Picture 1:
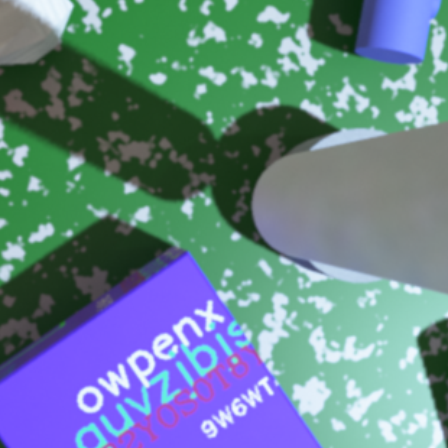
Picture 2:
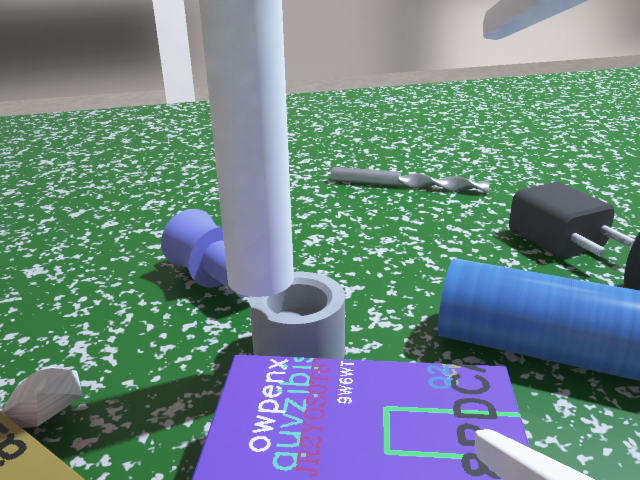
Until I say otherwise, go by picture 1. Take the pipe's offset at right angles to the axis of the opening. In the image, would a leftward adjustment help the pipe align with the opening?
No

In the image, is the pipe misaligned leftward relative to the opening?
Yes

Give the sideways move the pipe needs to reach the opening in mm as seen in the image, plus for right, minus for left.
+17 mm
